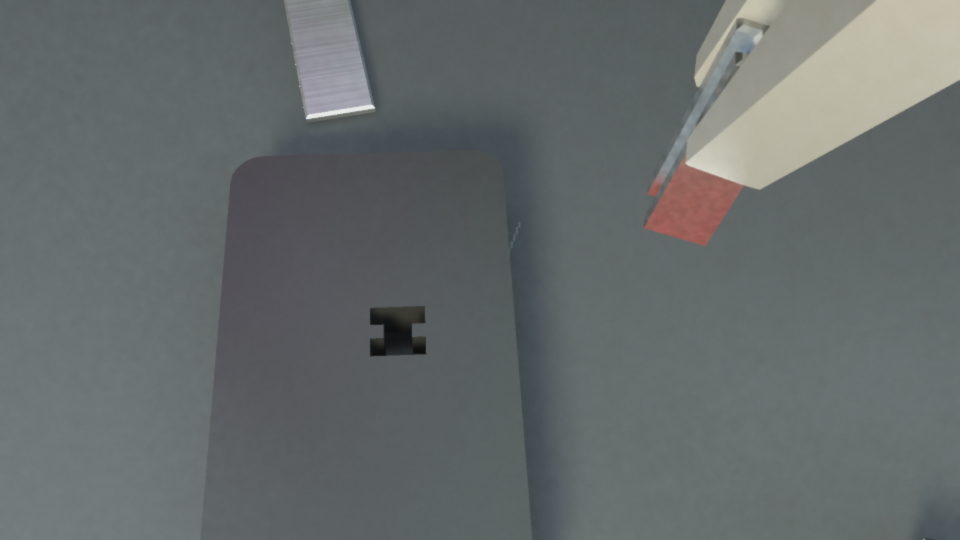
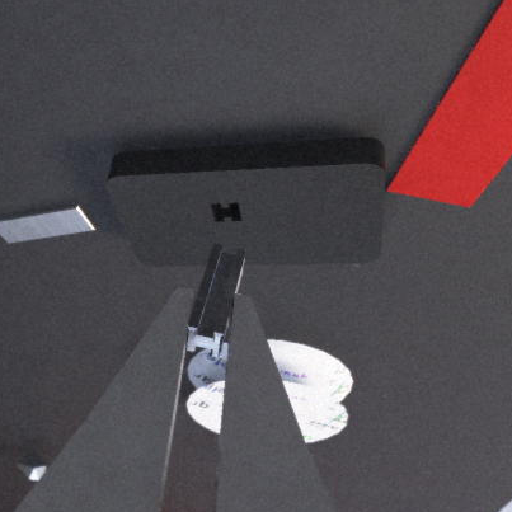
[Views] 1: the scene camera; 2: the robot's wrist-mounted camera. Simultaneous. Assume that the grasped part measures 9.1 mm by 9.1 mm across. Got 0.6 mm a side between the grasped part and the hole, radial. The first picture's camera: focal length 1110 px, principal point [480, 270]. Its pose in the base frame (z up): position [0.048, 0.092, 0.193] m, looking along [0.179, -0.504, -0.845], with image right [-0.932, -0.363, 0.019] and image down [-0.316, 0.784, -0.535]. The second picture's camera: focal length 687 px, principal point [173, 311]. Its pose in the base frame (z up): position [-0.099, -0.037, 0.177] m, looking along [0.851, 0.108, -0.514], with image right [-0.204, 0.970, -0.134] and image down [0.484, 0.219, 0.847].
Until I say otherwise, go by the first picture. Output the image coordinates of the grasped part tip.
[674, 216]
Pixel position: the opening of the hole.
[397, 330]
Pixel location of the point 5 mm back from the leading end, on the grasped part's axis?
[687, 193]
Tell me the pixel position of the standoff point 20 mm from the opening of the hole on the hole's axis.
[392, 273]
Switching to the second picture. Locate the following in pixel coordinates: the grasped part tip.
[228, 257]
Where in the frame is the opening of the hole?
[226, 212]
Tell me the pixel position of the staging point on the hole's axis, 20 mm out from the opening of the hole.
[221, 255]
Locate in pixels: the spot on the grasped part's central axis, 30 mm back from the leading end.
[205, 336]
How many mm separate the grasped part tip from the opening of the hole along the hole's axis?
51.7 mm
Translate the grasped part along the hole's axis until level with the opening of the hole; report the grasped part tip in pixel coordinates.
[243, 125]
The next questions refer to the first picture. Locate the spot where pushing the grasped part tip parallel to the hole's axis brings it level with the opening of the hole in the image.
[627, 379]
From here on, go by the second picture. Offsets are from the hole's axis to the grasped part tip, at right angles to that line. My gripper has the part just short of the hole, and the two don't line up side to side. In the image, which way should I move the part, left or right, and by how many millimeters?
Left, 2.4 mm
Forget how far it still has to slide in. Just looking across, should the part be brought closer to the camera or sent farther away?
farther away
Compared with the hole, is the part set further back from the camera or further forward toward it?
Further forward
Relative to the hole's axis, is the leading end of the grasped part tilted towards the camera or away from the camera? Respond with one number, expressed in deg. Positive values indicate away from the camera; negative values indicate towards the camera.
11
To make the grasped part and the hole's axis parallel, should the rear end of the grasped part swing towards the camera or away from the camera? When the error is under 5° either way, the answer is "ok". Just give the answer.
Away
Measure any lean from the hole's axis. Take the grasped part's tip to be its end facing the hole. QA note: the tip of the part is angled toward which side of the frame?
Right
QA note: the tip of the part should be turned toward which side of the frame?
Left
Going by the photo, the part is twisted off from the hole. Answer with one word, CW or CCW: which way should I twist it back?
CCW
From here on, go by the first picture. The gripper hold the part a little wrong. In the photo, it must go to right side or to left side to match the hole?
Left side
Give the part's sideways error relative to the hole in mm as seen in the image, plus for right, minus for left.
+42.9 mm
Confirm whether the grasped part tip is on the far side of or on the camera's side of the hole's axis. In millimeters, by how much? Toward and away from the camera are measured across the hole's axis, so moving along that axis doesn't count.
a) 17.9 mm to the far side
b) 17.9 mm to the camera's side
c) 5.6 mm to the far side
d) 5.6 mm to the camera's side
d
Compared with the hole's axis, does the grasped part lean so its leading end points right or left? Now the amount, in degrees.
Left, 12°
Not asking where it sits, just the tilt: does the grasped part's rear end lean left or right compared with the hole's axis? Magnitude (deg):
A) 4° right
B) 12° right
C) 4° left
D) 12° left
B
